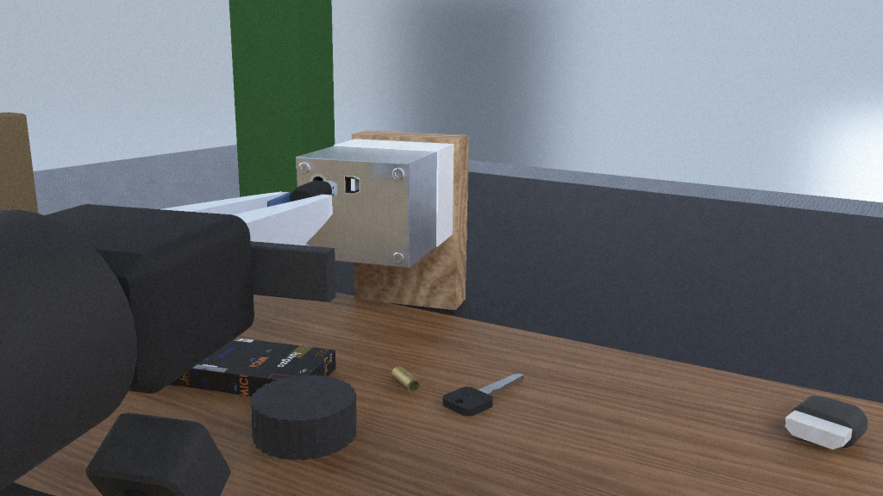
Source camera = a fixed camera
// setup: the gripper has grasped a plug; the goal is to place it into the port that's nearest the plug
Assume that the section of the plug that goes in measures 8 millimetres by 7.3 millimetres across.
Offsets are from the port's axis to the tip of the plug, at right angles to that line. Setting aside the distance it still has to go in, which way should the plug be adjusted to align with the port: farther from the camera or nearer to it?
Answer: Farther

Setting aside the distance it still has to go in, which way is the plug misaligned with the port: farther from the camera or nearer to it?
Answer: Nearer

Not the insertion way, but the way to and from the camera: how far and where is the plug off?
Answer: 3.4 mm too close to the camera

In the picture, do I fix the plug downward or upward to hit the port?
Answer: Fix it downward in the picture.
